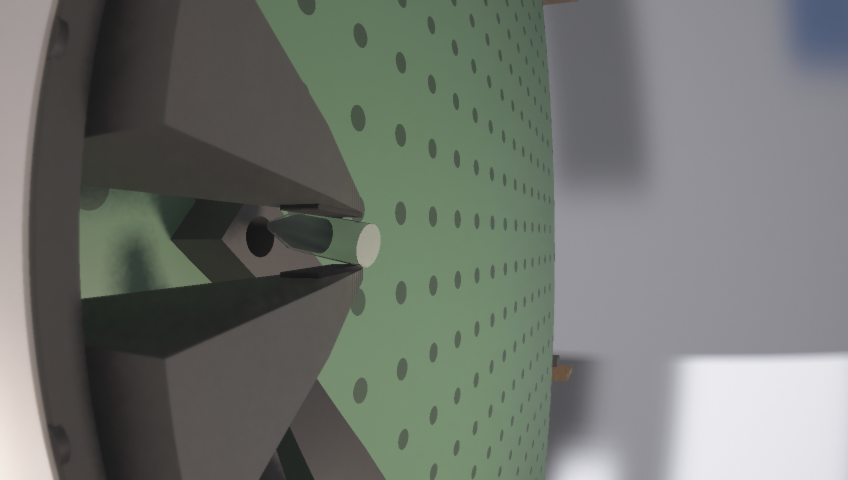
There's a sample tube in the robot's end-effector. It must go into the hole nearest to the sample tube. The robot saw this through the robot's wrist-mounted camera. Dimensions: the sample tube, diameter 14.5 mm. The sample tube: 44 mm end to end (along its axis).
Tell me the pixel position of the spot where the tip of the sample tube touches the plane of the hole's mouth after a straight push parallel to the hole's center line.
[257, 225]

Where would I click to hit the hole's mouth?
[260, 236]

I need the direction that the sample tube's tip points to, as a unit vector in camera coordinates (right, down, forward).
[-0.89, -0.17, 0.41]

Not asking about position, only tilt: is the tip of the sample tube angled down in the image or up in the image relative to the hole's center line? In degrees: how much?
10° up

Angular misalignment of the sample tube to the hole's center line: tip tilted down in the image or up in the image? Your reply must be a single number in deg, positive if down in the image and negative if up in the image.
-10

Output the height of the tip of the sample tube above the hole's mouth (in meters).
0.0068

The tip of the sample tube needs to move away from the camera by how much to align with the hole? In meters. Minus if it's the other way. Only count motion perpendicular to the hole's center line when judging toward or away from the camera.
+0.0016

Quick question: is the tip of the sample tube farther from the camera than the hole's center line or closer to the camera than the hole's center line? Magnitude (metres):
0.0016 m closer

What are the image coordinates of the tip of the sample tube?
[270, 225]

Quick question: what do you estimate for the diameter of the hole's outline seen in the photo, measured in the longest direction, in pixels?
41

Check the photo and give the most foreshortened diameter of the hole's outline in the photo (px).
28

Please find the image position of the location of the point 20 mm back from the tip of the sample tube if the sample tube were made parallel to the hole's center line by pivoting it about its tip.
[311, 223]
